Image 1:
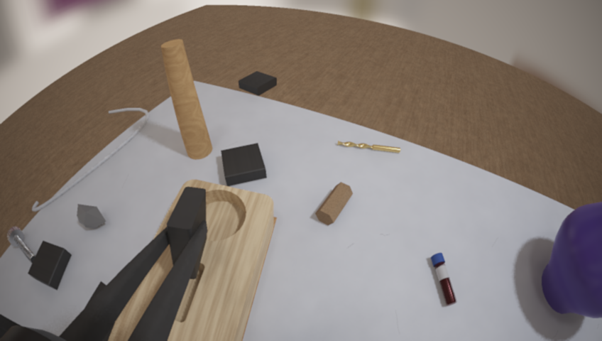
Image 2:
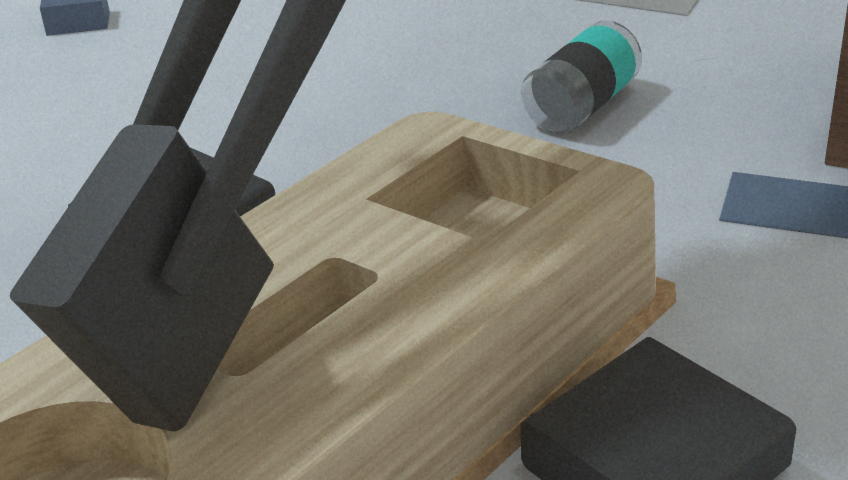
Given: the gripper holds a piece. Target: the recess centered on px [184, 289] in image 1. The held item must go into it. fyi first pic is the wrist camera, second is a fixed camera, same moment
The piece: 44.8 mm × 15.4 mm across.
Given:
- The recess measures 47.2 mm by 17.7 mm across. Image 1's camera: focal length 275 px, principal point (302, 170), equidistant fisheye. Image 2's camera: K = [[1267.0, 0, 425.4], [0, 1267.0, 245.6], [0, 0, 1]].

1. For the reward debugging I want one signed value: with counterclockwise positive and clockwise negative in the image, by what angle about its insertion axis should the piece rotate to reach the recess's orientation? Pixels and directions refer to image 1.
-13°
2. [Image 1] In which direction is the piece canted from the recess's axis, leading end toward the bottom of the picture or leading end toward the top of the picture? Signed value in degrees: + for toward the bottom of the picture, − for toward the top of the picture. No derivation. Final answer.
+21
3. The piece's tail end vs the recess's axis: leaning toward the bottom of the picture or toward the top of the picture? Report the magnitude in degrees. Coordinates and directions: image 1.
21 degrees up
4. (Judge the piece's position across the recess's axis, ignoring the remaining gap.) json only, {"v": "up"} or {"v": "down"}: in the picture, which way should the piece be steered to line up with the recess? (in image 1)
{"v": "down"}
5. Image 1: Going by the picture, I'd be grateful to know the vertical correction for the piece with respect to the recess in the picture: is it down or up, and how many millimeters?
Down, 24.2 mm
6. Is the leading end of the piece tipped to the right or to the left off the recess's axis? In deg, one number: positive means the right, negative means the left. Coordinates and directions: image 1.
-5
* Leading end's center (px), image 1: (191, 254)
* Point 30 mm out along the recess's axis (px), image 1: (170, 273)
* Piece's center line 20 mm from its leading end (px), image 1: (189, 233)
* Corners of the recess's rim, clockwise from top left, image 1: (184, 257), (206, 264), (184, 323), (161, 315)
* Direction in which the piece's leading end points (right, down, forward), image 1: [-0.17, 0.89, 0.43]
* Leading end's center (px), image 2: (203, 338)
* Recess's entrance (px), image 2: (288, 313)
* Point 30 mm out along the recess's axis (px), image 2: (265, 201)
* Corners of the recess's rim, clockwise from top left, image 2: (185, 353), (332, 254), (384, 275), (238, 380)
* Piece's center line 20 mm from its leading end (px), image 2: (156, 283)
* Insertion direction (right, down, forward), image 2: [0.11, 0.84, 0.53]
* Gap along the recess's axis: 8.5 mm
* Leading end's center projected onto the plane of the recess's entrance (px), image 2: (211, 370)
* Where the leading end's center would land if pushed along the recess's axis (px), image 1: (194, 259)
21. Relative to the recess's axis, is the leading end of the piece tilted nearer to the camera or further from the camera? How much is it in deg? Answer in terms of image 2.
11 degrees further
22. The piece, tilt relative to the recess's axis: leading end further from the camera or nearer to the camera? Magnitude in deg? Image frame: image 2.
11 degrees further
